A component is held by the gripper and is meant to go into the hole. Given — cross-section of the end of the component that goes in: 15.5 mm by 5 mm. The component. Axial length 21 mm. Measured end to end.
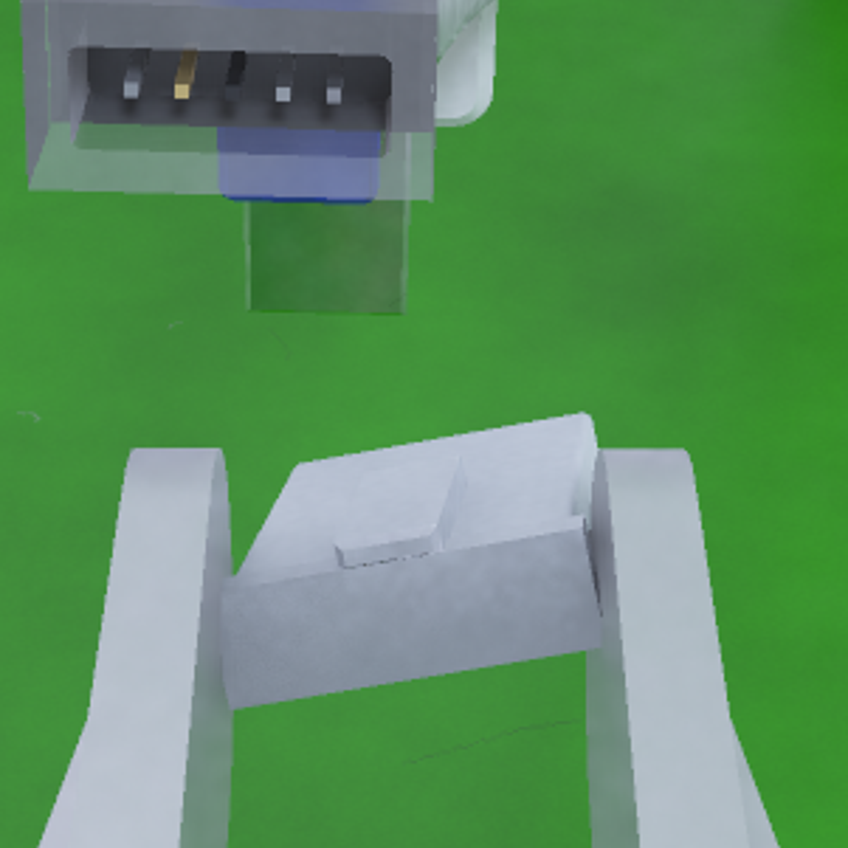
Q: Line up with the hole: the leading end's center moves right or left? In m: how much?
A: left, 0.012 m
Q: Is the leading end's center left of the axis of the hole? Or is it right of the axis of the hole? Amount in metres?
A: right, 0.012 m
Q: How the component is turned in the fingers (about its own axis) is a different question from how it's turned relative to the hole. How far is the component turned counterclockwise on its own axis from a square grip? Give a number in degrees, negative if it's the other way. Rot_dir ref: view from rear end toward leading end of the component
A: +12.3
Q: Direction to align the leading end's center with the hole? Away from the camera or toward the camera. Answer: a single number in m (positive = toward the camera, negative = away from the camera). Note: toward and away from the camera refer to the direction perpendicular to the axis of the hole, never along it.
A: +0.018
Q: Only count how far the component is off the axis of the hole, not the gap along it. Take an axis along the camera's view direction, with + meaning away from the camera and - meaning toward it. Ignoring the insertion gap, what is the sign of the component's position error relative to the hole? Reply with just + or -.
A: +
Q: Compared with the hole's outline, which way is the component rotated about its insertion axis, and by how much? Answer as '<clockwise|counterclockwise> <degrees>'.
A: counterclockwise 14.3
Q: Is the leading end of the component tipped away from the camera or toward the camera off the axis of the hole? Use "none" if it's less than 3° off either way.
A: away
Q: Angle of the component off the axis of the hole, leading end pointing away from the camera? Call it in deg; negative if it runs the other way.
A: +9.5
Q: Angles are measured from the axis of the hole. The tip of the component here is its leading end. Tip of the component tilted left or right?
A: Right
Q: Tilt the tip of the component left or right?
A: Left
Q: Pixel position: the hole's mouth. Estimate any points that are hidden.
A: (230,102)
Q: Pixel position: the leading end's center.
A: (450,483)
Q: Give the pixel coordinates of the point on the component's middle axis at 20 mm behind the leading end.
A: (406,611)
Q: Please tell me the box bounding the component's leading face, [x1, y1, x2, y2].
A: [292, 409, 609, 555]
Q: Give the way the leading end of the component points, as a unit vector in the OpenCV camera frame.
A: [0.08, -0.30, 0.95]
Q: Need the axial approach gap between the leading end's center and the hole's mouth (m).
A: 0.004 m
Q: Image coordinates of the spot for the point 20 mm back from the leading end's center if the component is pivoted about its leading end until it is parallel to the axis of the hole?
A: (456,683)
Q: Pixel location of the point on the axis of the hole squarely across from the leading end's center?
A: (225,133)
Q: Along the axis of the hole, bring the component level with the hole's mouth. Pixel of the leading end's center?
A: (449,445)
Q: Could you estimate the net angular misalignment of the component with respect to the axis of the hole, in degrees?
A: 11.7°
